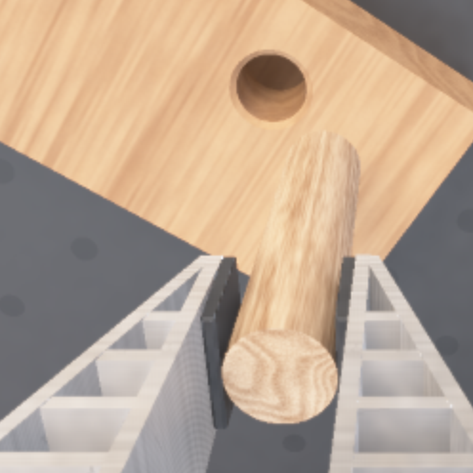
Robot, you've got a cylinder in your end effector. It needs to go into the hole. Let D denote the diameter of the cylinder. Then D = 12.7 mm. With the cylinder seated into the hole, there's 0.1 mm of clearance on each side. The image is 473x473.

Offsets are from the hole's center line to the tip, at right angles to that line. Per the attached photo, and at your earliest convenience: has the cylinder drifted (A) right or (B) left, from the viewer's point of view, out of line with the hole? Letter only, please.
A
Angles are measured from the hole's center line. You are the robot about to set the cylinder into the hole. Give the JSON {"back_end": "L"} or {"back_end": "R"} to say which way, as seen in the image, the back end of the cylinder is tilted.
{"back_end": "L"}
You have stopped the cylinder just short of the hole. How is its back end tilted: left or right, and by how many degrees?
Left, 3°
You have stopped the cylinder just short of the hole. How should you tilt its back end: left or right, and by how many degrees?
Right, 3°
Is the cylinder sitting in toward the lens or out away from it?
out
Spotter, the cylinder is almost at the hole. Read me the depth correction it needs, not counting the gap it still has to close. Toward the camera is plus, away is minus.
+5.1 mm
